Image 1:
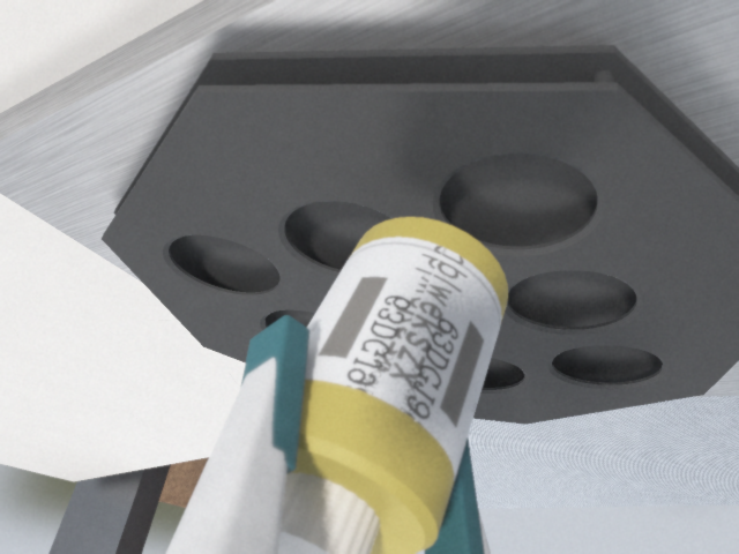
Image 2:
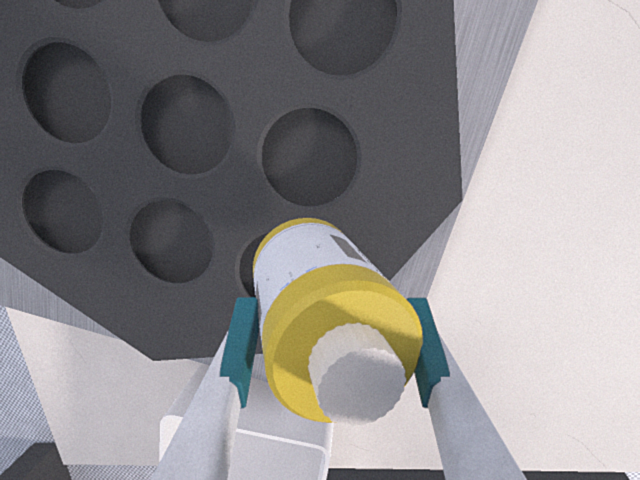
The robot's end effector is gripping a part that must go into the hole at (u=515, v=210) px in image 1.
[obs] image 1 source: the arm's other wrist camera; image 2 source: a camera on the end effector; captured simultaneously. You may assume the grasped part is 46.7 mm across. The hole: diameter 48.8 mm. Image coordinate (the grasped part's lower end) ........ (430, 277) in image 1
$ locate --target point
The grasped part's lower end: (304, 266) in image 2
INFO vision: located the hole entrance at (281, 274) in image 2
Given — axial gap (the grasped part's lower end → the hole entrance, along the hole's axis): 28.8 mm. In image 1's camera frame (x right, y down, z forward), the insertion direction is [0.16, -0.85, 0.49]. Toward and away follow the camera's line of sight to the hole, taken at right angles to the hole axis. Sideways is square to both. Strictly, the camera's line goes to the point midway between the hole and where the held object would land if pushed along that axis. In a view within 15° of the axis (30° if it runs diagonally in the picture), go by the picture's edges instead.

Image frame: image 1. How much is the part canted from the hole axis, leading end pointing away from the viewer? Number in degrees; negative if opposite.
15

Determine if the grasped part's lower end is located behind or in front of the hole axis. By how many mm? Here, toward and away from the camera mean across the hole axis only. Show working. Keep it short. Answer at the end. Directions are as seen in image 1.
Image 1: leading end at (430, 277), hole at (515, 210)
Image 2: leading end at (304, 266), hole at (281, 274)
Let g be the gap along the axis, d the offset away from image 1's camera, and s the offset to the right in image 1
s ≈ -24.0 mm
In image 1 it looks 19.8 mm out along the axis: 0.79 g + 0.61 d + 0.05 s = 19.8
In image 2 it looks 7.2 mm across the axis (right is positive): -0.98 d - 0.18 s = 7.2
Solving: g = 28.9 mm, d = -2.9 mm
So: In front, 2.9 mm

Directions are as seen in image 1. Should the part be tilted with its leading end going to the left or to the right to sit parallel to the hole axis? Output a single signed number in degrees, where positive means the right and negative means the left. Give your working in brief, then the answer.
Leading end at (430, 277)
50 mm back along its center line: (368, 415)
If it were straight, that would be at (408, 446)
The difference has a component of 38.1 px to the left
At about 4.06 px/mm, that's 38.1 / 4.06 = 9.4 mm
Its rear end leans asin(9.4 / 50) = 11° that way, so its leading end points to the right
So: -11
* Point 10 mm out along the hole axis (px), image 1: (514, 236)
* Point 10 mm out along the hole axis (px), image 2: (277, 282)
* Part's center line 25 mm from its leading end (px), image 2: (314, 288)
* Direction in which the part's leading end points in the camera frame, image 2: [-0.21, -0.30, 0.93]
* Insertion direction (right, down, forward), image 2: [0.11, -0.29, 0.95]
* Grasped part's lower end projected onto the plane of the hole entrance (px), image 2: (312, 247)
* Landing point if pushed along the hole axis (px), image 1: (439, 200)
